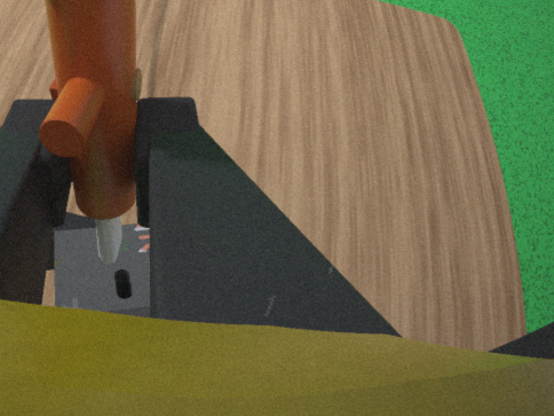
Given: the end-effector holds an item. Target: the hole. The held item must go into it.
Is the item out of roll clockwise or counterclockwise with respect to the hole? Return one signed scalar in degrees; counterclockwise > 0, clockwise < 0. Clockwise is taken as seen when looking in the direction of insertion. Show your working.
Across its leading end, its midline runs from (104, 247) to (119, 249)
Matched to the hole, that would run from (104, 249) to (119, 247)
So it's rolled about 18° clockwise
Answer: -18
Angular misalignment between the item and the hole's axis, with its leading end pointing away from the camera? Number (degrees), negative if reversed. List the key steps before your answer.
If it were straight, the item would be seen about 42° from end-on
It's seen about 40° from end-on
Its back end leans 42 - 40 = 2° towards the camera, so its leading end points away from the camera
Answer: 2
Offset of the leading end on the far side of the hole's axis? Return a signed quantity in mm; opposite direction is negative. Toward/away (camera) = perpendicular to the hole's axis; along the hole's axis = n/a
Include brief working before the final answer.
Leading end at (111, 248), hole at (123, 283)
Gap along the axis ≈ 15.9 mm
Pushed straight in, it lands at (117, 296)
Its miss has a component of 12.4 px towards the camera
Scale that way ≈ 3.57 px/mm
Offset = 12.4 / 3.57 = 3.5 mm
Answer: -3.5
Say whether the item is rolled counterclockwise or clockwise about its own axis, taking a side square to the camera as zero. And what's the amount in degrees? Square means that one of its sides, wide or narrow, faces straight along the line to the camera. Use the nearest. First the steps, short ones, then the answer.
Across its leading end, its midline runs from (104, 247) to (119, 249)
Square to the camera, that would run from (104, 248) to (119, 247)
So it's rolled about 16° clockwise
Answer: clockwise, 16°
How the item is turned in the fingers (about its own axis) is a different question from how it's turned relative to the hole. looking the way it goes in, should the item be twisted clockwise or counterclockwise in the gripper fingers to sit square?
counterclockwise
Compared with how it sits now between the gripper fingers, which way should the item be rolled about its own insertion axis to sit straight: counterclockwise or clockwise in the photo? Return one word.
counterclockwise
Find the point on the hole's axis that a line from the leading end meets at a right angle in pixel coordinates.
(118, 234)
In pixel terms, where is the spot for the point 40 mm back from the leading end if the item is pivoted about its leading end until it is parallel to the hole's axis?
(93, 55)
